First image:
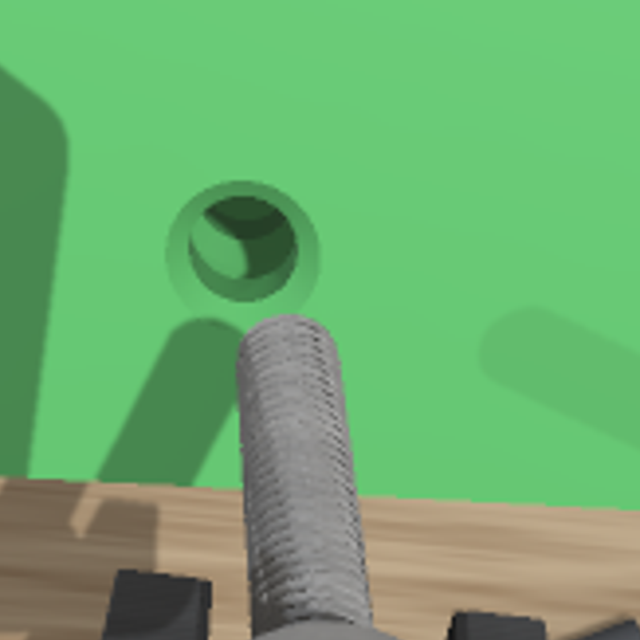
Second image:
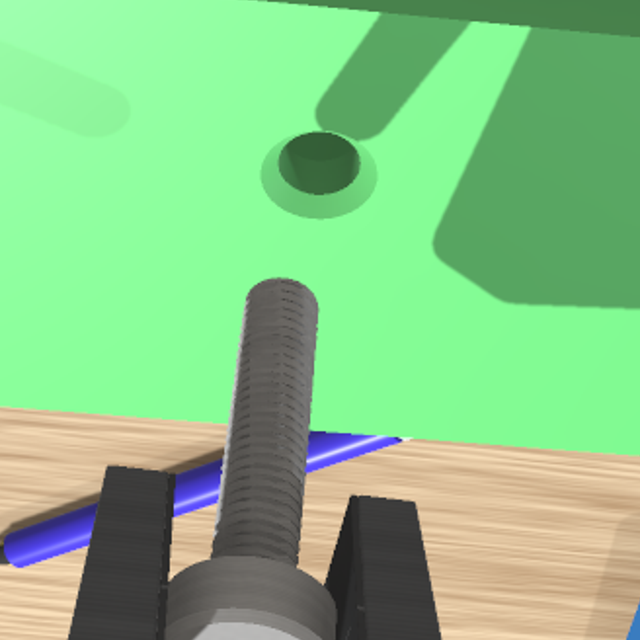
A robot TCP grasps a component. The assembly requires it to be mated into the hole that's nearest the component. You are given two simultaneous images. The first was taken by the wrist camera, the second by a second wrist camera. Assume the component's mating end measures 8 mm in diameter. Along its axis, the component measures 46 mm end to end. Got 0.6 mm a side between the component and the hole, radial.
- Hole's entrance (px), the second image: x=318, y=176

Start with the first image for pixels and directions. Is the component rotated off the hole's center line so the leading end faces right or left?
Left

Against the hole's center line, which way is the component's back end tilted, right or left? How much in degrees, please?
2 degrees right
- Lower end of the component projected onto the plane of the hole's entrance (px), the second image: x=287, y=171
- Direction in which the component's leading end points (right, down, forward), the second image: [0.07, -0.80, 0.59]
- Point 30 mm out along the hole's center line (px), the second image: x=312, y=394
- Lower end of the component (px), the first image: x=287, y=357
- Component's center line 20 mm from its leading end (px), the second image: x=266, y=444

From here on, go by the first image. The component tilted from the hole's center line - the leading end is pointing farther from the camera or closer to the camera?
Closer
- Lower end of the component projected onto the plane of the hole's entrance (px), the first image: x=285, y=265
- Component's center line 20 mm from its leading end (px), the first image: x=302, y=517
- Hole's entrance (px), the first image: x=243, y=258

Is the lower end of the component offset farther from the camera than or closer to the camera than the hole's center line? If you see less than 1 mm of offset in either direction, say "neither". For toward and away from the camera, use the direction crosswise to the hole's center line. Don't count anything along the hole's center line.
neither
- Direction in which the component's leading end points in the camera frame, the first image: [-0.08, -0.71, 0.70]

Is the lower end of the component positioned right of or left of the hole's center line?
Right

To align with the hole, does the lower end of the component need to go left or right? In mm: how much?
3.5 mm left
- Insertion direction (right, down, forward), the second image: [0.03, -0.89, 0.46]
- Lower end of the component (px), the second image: x=281, y=305
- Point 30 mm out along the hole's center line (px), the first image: x=239, y=411

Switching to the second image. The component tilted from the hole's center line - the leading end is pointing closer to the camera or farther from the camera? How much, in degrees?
9 degrees farther

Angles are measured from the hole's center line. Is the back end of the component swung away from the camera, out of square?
No
